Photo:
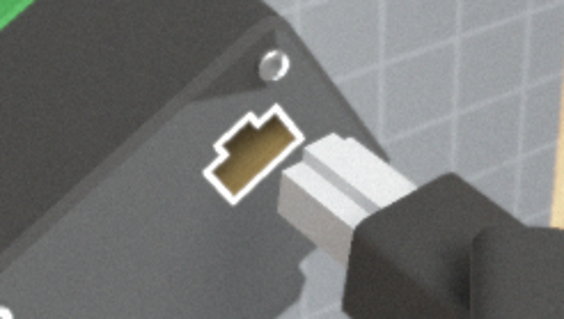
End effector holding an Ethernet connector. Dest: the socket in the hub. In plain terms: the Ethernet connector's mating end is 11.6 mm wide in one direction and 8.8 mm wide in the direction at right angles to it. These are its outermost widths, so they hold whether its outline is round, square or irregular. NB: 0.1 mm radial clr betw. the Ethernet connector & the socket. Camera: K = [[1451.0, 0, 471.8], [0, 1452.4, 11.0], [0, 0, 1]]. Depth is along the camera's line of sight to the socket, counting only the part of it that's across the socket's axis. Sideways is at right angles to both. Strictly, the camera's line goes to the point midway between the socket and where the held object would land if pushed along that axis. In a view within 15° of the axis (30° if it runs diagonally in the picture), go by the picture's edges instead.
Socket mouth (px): (254, 154)
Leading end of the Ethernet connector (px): (313, 173)
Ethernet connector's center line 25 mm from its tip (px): (455, 285)
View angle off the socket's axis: 44°
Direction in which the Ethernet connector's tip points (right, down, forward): [-0.72, -0.47, 0.50]
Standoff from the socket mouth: 14 mm
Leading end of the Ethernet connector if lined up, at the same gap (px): (310, 209)
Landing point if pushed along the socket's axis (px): (256, 119)

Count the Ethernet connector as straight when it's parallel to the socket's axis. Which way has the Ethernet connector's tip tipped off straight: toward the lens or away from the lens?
Toward the lens, by 12°.

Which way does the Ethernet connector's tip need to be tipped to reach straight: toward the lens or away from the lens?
Away from the lens, by 12°.

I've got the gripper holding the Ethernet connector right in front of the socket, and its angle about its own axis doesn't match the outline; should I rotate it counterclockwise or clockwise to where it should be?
Rotate it 33° counterclockwise.

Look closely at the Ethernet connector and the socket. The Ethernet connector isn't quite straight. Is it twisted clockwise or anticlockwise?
clockwise

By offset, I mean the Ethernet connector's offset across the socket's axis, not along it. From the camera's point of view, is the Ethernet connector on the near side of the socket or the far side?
The near side.

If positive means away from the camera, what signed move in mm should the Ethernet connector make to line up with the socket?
+4 mm
